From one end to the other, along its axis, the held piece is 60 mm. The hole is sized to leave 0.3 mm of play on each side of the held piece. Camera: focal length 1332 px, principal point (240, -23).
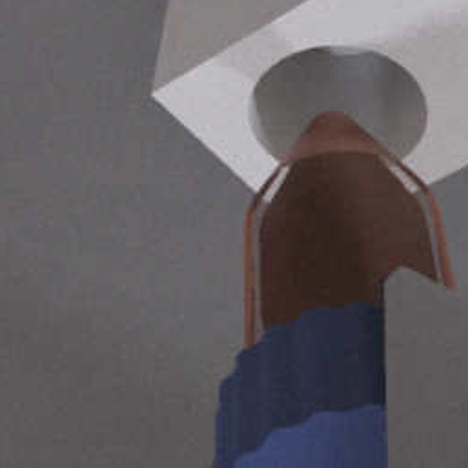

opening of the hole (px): (337, 114)
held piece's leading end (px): (331, 128)
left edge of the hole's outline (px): (248, 112)
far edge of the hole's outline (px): (336, 179)
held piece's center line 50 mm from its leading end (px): (363, 432)
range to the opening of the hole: 17.5 cm
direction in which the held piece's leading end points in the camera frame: [0.00, -0.48, 0.88]
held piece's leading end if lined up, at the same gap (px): (337, 131)
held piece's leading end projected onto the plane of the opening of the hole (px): (332, 111)
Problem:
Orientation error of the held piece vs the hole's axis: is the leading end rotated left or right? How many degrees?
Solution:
left, 4.2°
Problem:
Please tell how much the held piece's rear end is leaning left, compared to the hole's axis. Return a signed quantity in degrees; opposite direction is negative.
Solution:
-4.2
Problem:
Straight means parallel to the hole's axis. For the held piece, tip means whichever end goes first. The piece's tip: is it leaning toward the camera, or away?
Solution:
away
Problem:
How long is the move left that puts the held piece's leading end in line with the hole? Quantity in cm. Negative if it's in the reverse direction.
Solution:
-0.07
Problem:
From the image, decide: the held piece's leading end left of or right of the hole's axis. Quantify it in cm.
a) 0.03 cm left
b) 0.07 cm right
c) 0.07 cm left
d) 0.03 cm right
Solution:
c
